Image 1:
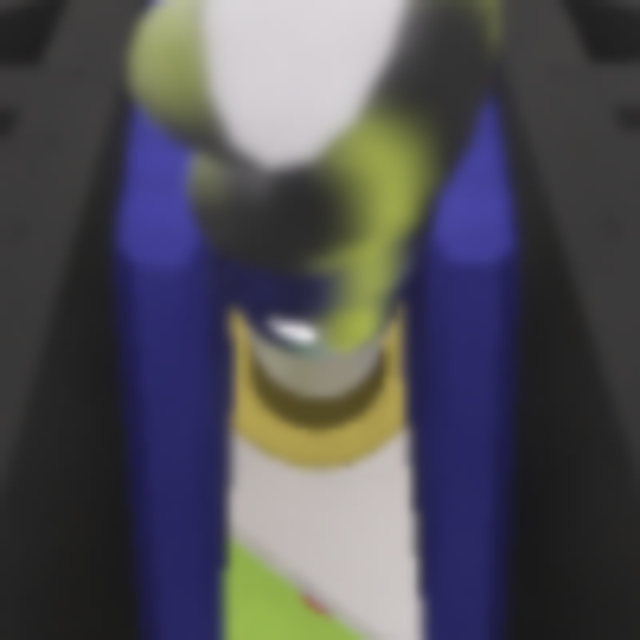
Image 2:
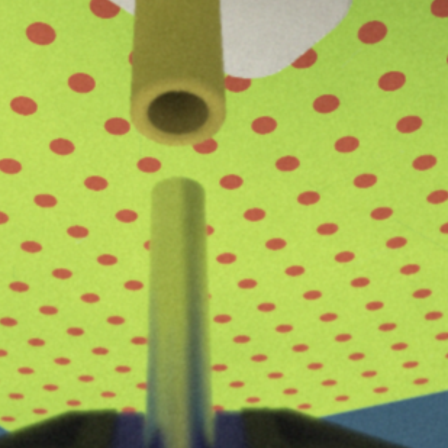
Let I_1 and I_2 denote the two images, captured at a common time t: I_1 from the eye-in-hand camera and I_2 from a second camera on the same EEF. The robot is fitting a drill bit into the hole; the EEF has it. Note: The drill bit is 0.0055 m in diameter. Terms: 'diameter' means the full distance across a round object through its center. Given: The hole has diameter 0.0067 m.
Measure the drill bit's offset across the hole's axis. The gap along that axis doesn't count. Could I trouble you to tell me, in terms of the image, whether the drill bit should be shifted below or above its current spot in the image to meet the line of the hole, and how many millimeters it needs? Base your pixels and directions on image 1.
Below, 0.7 mm
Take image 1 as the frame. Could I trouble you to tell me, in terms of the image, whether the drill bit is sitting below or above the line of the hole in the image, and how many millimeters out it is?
Above, 0.7 mm
